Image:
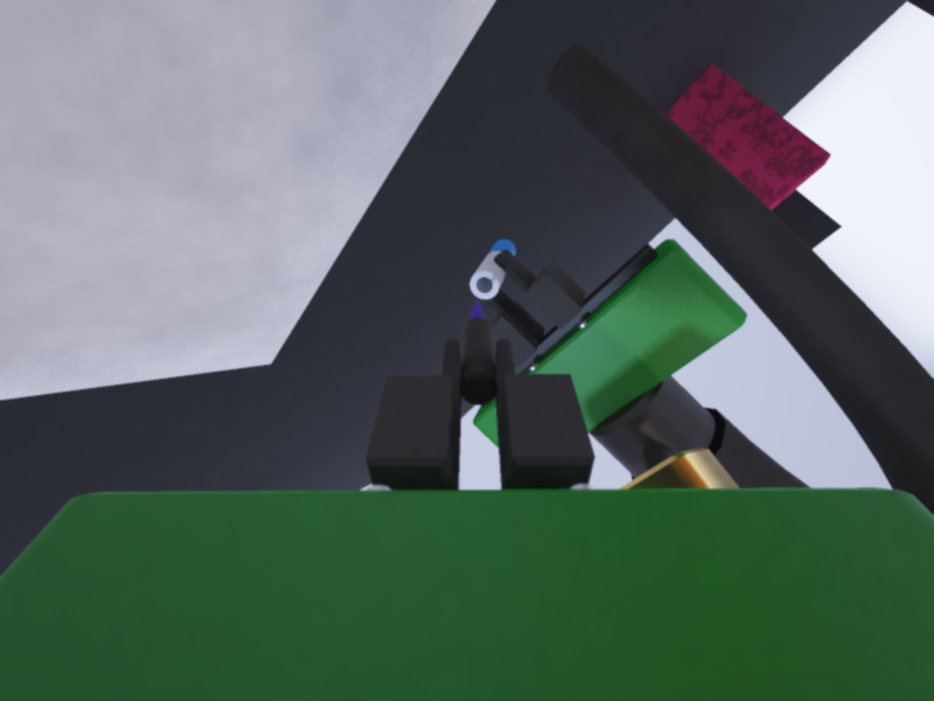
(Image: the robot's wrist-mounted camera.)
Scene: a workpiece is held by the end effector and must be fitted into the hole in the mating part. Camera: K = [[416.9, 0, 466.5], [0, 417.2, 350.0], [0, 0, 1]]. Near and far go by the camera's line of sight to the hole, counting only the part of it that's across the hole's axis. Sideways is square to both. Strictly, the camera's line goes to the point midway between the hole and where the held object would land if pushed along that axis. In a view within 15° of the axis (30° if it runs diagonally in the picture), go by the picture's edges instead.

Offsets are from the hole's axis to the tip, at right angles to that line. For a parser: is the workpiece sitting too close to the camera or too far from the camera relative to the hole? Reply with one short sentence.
It is too far from the camera.

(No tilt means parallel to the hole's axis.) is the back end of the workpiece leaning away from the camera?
no

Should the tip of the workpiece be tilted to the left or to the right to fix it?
The tip should be tilted to the right.
